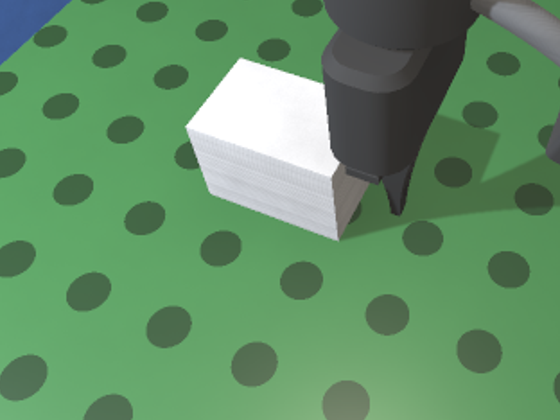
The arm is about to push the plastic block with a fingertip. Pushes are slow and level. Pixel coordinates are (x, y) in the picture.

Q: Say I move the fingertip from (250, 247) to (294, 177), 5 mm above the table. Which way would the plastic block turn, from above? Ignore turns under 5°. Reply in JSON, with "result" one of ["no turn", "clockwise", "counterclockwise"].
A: {"result": "no turn"}
